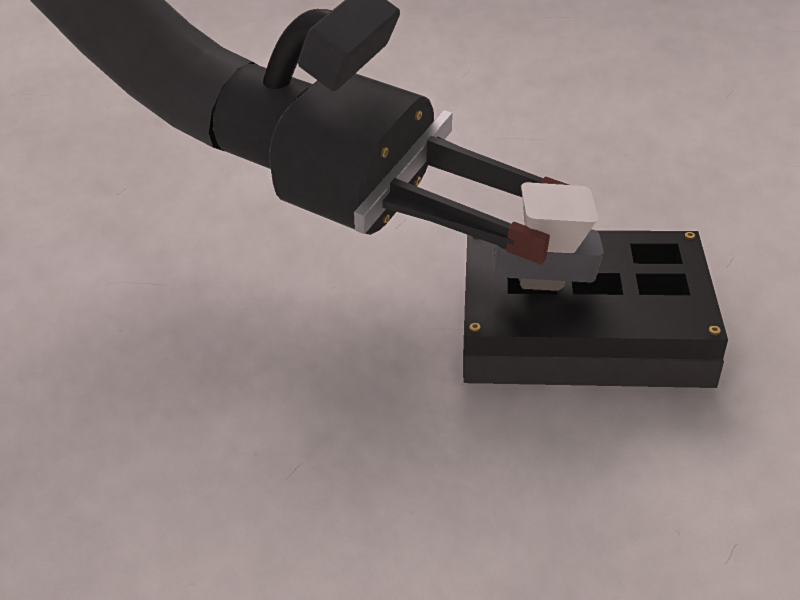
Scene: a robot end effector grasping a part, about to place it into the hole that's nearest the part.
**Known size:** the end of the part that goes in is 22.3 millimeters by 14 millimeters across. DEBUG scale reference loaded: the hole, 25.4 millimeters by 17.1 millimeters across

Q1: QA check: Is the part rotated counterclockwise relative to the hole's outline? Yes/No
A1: Yes
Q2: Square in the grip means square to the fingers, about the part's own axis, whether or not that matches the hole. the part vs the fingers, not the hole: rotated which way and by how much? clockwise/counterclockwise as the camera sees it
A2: counterclockwise, 30°
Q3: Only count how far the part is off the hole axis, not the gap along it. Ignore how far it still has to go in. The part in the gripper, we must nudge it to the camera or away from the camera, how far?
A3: Away from the camera, 3.4 mm.
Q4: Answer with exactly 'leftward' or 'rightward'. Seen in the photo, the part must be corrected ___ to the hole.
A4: leftward
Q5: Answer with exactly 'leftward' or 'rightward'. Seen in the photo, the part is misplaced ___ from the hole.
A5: rightward
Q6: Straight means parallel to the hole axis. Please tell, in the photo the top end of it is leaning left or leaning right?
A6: right
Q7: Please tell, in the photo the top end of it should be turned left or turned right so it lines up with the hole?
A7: left
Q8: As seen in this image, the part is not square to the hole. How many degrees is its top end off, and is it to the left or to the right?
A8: 8 degrees, to the right
